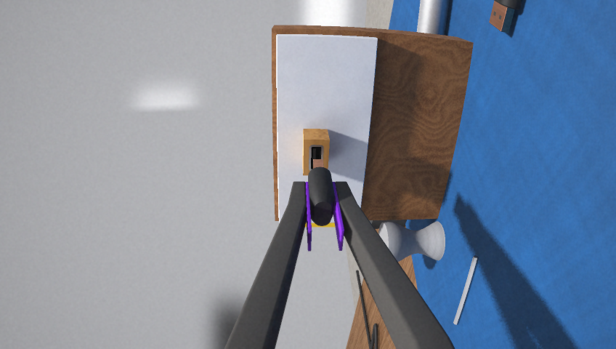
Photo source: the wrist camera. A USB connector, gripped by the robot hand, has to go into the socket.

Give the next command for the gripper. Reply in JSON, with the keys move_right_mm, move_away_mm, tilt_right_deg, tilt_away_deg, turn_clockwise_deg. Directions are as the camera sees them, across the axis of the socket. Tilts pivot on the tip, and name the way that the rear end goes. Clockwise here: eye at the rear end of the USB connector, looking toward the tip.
{"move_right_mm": 0.0, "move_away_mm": 0.0, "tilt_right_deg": 0, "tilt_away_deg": -1, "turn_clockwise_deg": 0}

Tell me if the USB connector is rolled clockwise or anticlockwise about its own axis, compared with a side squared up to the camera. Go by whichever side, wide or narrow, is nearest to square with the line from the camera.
clockwise

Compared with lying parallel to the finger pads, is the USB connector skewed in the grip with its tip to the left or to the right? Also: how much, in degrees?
0°

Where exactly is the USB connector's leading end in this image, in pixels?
(317, 170)

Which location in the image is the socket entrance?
(316, 158)

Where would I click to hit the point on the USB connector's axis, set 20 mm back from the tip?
(320, 194)

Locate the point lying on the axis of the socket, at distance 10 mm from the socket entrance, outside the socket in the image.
(317, 167)

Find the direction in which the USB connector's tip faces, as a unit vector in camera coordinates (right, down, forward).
[-0.03, -0.50, 0.86]

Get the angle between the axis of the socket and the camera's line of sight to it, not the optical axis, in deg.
27

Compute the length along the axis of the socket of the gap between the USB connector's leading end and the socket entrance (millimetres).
12.6

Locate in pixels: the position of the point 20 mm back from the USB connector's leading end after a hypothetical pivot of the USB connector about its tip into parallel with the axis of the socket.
(320, 193)

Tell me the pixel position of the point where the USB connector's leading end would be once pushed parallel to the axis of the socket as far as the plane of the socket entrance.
(316, 158)
